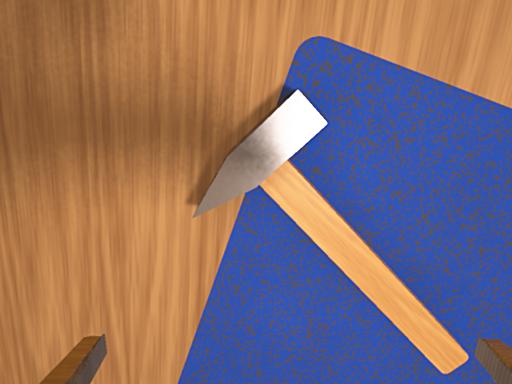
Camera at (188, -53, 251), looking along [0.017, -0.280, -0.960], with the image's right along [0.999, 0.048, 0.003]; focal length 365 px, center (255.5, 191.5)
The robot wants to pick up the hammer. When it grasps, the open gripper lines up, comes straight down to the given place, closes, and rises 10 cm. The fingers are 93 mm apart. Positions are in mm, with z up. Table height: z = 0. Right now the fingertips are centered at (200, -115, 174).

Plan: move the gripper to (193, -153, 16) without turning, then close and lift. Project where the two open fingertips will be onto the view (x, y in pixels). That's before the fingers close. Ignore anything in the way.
(188, 234) and (322, 235)

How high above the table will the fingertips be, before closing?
16 mm

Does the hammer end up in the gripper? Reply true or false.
false
